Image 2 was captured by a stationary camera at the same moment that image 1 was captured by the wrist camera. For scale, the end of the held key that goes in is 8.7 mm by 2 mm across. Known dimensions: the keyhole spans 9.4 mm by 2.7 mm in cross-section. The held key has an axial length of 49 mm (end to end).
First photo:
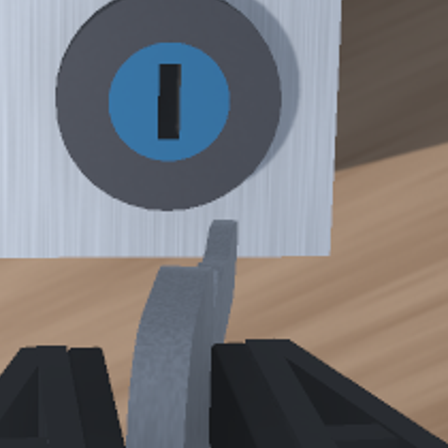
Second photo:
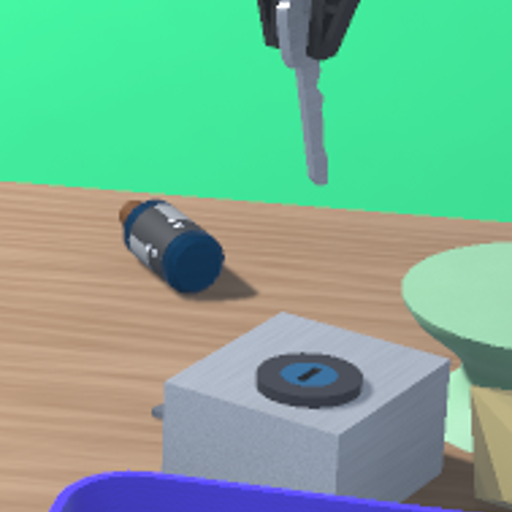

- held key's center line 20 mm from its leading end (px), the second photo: [312, 106]
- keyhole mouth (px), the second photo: [309, 374]
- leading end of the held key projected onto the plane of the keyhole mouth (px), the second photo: [311, 375]
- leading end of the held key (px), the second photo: [322, 184]
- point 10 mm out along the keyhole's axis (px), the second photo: [311, 339]
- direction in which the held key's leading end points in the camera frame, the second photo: [0.15, 0.94, 0.31]
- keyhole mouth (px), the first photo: [169, 102]
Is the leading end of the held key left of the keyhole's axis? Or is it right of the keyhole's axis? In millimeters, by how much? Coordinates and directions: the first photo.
0.7 mm right
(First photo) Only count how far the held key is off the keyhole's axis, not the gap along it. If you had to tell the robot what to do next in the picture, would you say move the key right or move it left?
I'd say move it left.
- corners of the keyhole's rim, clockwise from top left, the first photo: [159, 63], [181, 63], [179, 140], [157, 140]
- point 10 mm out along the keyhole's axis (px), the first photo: [176, 120]
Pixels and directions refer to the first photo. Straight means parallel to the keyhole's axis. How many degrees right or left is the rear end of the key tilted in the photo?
11° left.
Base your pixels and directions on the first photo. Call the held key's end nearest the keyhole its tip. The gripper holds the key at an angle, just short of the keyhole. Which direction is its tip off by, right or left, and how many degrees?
Right, 11 degrees
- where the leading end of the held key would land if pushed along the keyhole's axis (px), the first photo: [174, 102]
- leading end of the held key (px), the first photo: [226, 234]
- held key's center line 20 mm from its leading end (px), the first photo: [204, 319]
